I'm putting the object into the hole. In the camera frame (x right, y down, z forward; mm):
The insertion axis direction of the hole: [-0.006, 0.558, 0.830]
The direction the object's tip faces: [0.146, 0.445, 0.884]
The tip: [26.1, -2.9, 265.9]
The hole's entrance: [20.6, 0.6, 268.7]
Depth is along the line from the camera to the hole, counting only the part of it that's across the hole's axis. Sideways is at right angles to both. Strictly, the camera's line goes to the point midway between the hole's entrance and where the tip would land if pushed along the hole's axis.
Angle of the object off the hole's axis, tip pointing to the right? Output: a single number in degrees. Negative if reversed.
7.5
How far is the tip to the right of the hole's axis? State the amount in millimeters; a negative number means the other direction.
5
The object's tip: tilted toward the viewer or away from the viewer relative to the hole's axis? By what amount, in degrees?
8.5° away
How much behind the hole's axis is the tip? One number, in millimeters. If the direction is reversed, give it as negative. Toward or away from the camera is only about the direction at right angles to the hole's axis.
2
